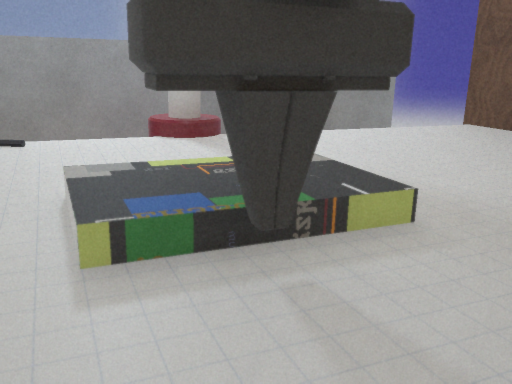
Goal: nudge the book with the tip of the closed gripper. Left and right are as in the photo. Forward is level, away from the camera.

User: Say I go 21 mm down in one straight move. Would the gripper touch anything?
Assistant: Yes.
